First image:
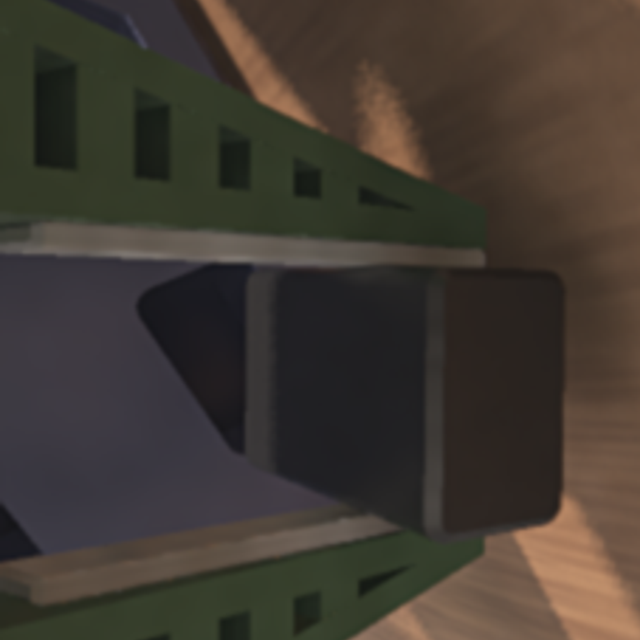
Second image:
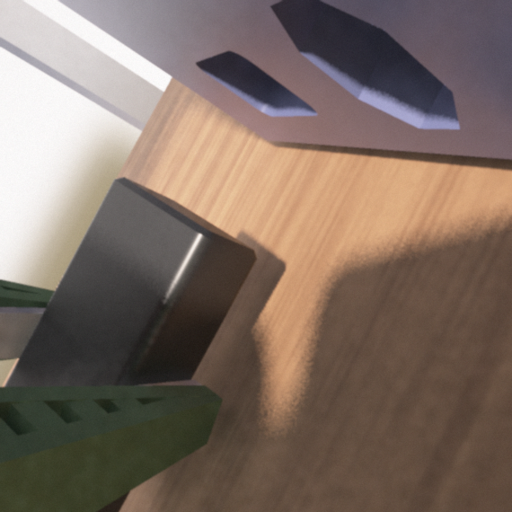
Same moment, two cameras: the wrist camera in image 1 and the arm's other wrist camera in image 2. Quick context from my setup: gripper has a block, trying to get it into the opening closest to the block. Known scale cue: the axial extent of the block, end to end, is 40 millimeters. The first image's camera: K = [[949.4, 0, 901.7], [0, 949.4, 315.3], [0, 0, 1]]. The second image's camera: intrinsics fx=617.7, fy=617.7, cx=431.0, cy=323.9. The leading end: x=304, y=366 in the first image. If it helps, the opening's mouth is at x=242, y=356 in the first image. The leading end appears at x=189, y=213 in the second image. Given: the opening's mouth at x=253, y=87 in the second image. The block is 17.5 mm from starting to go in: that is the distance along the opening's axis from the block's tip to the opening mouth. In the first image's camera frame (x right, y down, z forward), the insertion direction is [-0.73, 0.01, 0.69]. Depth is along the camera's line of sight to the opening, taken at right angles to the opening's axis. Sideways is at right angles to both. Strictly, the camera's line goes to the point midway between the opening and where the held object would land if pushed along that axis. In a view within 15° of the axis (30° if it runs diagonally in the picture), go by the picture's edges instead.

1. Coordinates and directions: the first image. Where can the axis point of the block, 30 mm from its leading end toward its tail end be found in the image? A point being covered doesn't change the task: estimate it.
x=441, y=391

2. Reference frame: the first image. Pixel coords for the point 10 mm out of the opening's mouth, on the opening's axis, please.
x=267, y=358

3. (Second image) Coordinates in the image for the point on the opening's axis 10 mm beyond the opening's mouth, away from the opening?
x=214, y=158

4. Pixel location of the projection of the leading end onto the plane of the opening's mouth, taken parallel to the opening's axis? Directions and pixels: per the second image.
x=256, y=92

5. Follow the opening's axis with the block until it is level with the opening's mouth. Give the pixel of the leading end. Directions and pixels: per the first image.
x=257, y=362

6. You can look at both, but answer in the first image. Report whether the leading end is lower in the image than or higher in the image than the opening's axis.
Lower

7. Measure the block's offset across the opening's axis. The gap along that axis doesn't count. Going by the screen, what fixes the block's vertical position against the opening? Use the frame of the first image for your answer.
Bring it higher

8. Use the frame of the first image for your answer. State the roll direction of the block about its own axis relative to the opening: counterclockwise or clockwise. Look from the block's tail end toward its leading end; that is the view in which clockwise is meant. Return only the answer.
Clockwise

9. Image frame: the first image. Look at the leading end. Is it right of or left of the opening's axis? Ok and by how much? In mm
Right, 1.4 mm

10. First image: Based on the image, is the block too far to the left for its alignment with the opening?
No

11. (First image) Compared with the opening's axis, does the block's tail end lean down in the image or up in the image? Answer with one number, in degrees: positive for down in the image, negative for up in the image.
2

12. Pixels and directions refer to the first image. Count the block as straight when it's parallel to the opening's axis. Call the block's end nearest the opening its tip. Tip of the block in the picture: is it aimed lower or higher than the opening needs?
higher

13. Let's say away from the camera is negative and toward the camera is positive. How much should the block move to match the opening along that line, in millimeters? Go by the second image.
+1.4 mm

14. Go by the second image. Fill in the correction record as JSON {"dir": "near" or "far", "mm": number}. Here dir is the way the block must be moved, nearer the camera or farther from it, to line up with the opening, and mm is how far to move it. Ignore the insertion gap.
{"dir": "near", "mm": 1.4}
